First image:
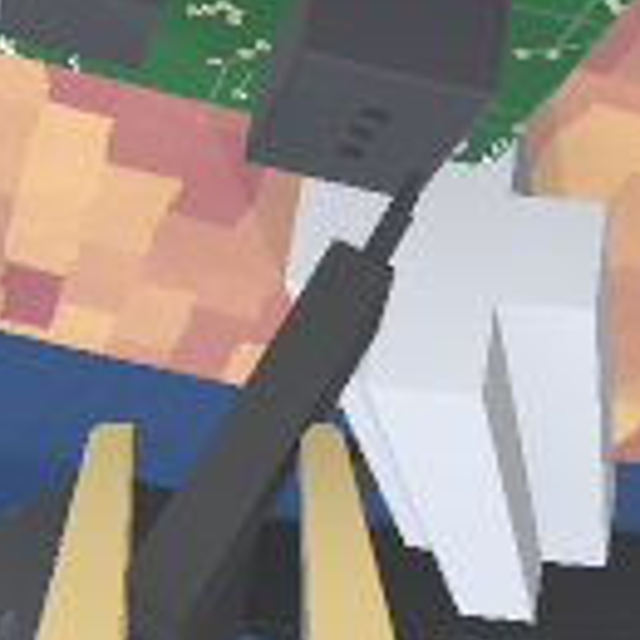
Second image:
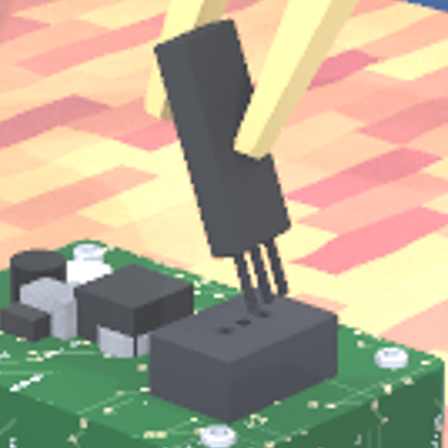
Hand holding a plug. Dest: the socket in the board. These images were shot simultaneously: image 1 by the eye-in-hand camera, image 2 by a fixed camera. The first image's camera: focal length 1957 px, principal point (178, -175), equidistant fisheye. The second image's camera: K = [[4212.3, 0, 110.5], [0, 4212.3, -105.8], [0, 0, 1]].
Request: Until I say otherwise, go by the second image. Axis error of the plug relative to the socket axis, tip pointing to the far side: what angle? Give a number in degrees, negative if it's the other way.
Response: -12
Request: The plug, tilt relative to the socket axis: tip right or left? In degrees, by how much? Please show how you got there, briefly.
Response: Tip at (269, 302)
30 mm back along its center line: (202, 65)
If it were straight, that would be at (271, 68)
The difference has a component of 68.7 px left
At about 8.35 px/mm, that's 68.7 / 8.35 = 8.2 mm
Its tail end leans asin(8.2 / 30) = 16° that way, so its tip points right
Answer: 16° right
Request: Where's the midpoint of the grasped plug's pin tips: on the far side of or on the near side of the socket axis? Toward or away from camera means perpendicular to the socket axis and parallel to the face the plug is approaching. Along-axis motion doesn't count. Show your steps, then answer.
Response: The second image: tip at (269, 302), socket at (244, 321)
The first image: tip at (411, 195), socket at (362, 134)
Let g be the gap along the axis, d the offset away from the second image's camera, and s the offset to the right in the second image
s ≈ 3.1 mm
In the second image it looks 2.3 mm out along the axis: 0.92 g + 0.38 d = 2.3
In the first image it looks 3.6 mm out along the axis: 0.92 g - 0.34 d - 0.2 s = 3.6
Solving: g = 3.6 mm, d = -2.7 mm
Answer: Near side
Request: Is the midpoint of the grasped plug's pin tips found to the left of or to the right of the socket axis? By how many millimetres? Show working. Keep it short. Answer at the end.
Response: Tip at (269, 302), socket at (244, 321)
Gap along the axis ≈ 3.6 mm
Pushed straight in, it lands at (269, 330)
Its miss has a component of 25.1 px right
Scale that way ≈ 8.23 px/mm
Offset = 25.1 / 8.23 = 3.0 mm
Answer: 3.0 mm right
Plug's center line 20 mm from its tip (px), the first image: (263, 440)
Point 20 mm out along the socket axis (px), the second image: (244, 167)
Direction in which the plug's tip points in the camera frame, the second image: [0.27, 0.96, 0.06]
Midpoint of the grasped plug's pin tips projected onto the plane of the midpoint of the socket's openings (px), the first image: (418, 147)
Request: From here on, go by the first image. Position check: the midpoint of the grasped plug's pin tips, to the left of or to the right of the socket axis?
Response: Right
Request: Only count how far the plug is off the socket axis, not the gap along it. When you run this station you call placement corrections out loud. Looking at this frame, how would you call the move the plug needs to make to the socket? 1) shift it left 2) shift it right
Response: 1
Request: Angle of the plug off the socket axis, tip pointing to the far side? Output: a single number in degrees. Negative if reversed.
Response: +3
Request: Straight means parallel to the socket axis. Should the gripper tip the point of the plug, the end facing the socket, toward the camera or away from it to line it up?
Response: Toward the camera
